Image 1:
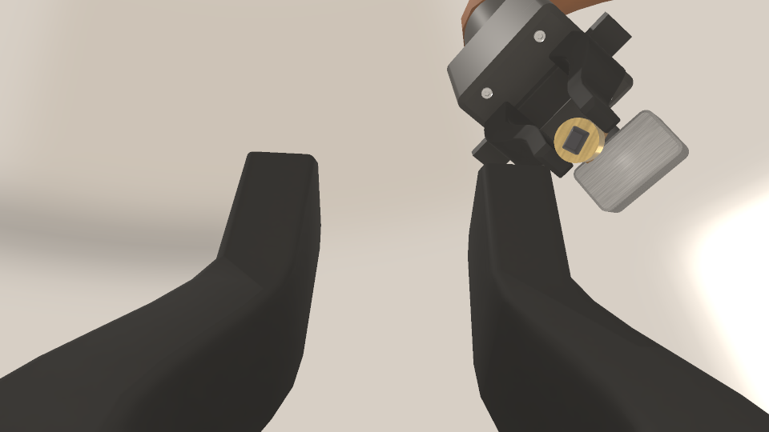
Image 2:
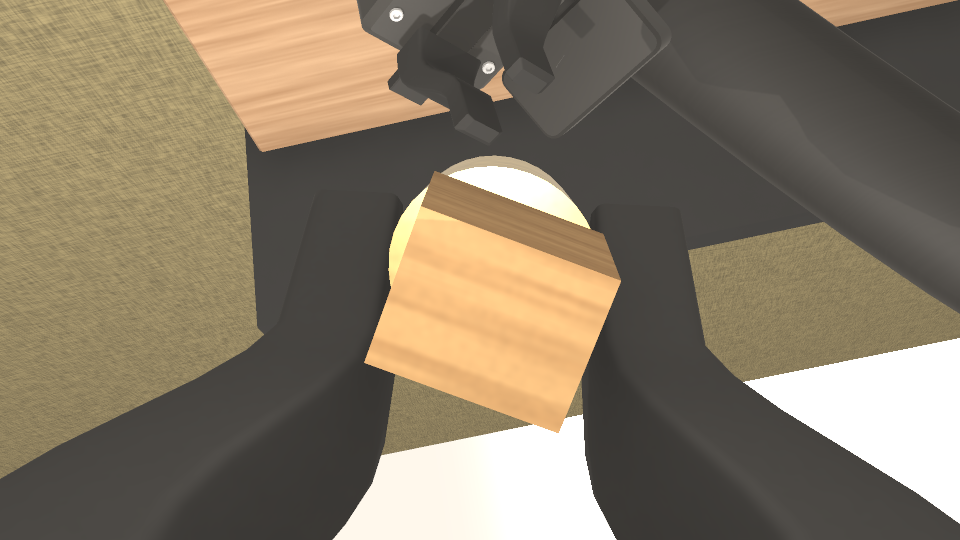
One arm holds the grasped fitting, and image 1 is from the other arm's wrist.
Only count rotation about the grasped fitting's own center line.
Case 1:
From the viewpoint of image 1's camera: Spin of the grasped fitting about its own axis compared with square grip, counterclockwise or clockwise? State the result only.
counterclockwise
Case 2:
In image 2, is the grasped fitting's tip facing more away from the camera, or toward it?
away
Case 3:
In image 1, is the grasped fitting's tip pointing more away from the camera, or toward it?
toward
